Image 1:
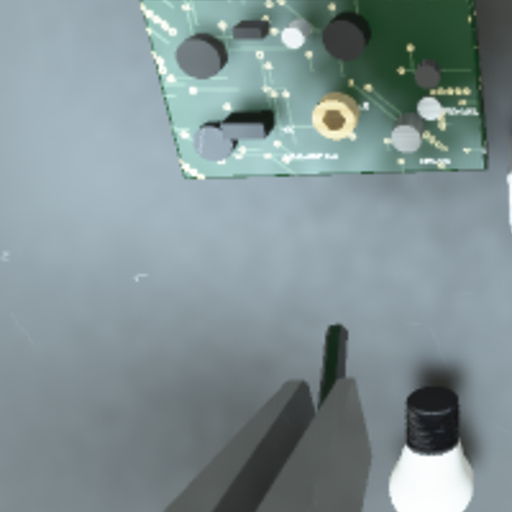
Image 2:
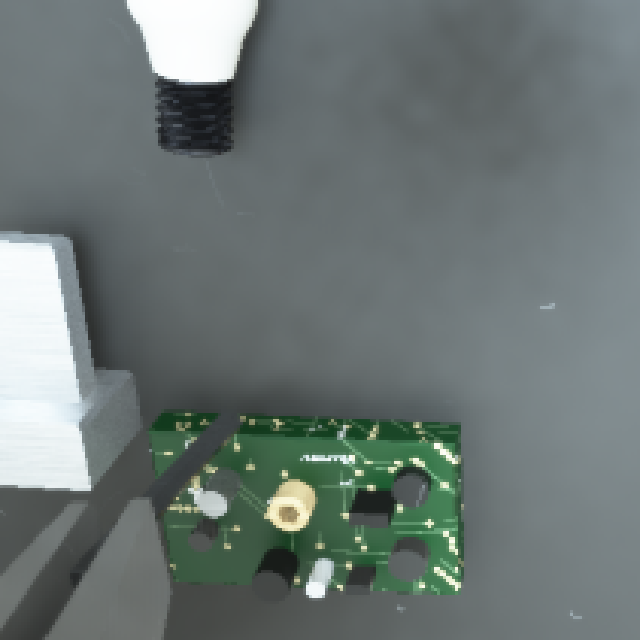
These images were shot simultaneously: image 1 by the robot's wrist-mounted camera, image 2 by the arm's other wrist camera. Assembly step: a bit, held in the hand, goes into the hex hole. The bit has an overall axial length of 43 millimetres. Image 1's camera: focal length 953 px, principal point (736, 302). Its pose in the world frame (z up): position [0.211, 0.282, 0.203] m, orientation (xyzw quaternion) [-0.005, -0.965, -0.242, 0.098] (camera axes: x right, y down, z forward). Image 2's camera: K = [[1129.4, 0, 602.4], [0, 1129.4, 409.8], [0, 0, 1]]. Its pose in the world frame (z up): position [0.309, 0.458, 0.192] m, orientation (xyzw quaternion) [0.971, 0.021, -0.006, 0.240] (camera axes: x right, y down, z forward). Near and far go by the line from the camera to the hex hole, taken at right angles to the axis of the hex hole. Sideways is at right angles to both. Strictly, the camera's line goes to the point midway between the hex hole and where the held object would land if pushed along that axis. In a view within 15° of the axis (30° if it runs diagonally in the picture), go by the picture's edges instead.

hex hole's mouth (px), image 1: (333, 120)
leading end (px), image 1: (336, 331)
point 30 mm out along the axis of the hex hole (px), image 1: (302, 175)
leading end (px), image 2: (231, 420)
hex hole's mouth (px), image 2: (288, 513)
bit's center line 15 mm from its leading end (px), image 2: (186, 468)
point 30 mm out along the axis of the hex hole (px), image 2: (239, 613)
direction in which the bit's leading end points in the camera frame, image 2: [0.14, -0.46, 0.88]
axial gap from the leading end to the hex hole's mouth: 24 mm
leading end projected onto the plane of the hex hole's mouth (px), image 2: (274, 355)
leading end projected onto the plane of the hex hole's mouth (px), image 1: (356, 274)
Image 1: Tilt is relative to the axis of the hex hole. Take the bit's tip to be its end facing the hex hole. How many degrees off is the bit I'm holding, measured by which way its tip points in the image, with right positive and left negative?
-6°
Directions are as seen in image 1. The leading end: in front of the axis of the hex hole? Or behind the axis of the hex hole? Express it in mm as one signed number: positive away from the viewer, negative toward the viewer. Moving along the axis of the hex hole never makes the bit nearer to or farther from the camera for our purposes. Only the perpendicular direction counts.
29
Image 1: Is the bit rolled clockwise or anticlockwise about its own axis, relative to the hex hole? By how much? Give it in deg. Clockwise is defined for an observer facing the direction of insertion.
Unclear from this view: somewhere between 16° clockwise and 15° anticlockwise. A closer look or another angle would help.
